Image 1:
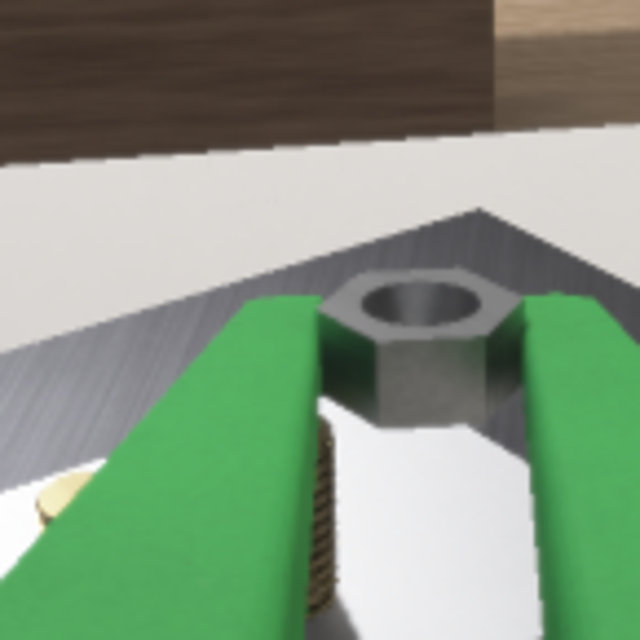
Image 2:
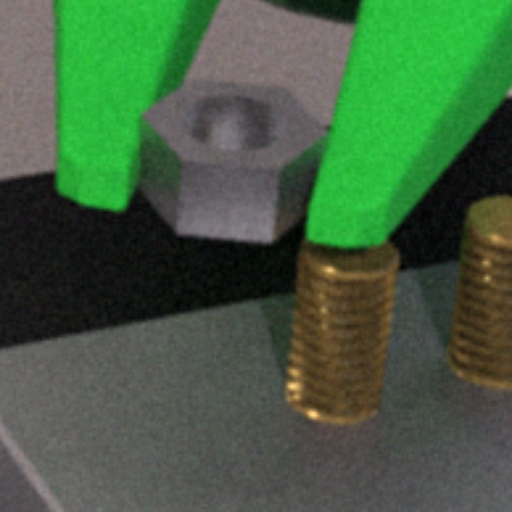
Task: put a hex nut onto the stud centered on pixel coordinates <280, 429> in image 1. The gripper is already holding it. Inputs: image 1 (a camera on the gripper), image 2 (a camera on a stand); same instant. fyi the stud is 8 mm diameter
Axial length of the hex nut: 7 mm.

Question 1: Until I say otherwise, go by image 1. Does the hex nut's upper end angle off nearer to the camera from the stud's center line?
No
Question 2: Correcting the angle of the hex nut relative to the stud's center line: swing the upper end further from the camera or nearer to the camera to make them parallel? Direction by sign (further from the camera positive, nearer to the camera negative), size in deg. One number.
-3
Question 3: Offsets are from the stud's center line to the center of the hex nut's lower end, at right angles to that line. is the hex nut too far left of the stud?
no
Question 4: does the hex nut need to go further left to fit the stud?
yes
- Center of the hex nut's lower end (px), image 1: (421, 391)
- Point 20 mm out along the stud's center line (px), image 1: (271, 170)
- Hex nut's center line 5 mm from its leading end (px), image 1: (421, 326)
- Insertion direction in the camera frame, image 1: [0.01, 0.91, 0.41]
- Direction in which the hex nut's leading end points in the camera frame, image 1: [0.01, 0.93, 0.36]
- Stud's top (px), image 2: (350, 249)
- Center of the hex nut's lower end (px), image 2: (227, 196)
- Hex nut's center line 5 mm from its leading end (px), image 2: (232, 142)
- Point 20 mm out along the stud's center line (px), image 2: (377, 21)
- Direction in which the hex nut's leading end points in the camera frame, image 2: [-0.05, 0.89, 0.45]
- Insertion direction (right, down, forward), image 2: [-0.06, 0.91, 0.40]
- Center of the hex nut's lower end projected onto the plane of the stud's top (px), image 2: (224, 229)
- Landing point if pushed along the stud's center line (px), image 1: (421, 428)
